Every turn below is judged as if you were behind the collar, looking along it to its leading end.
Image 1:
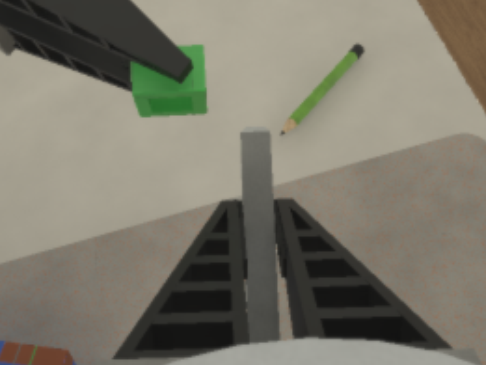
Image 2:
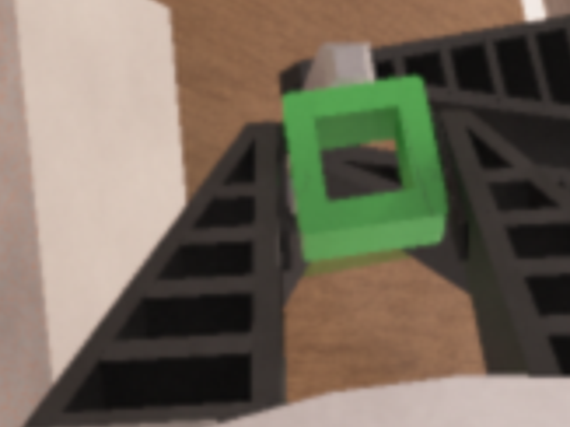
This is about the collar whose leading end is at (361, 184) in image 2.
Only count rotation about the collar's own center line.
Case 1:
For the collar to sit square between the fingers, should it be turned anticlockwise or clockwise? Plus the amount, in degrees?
4.9° clockwise

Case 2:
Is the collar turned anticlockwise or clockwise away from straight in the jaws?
anticlockwise
